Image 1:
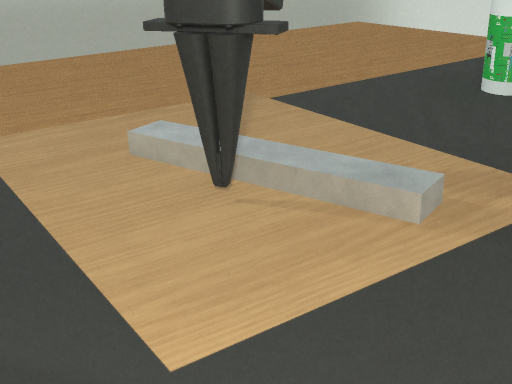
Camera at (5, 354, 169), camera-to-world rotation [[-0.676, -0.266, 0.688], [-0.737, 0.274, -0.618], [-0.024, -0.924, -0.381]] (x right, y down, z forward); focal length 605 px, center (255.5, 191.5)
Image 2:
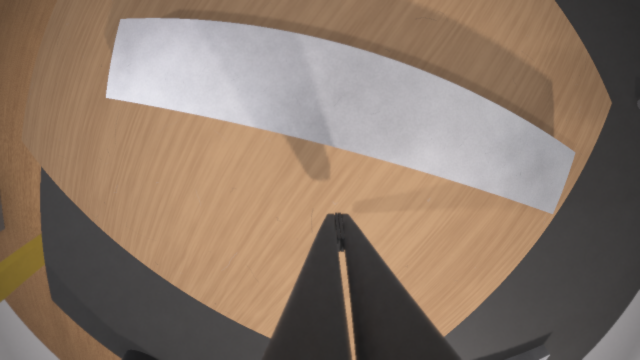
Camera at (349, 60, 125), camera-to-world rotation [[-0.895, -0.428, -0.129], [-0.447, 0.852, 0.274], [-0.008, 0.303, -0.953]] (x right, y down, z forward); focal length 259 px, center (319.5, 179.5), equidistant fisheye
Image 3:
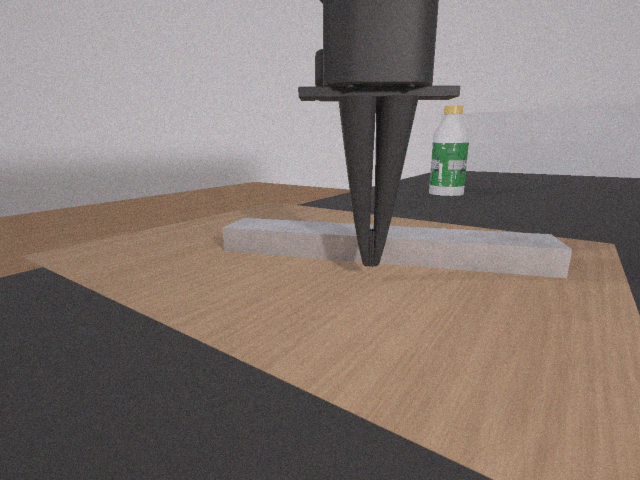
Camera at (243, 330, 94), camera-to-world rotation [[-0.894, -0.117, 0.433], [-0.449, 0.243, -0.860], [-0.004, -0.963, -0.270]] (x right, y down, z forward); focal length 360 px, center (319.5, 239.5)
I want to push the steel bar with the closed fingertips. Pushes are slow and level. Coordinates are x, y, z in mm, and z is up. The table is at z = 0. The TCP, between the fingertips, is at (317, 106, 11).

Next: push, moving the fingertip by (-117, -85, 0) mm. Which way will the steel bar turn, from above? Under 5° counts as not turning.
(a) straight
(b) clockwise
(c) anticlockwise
c
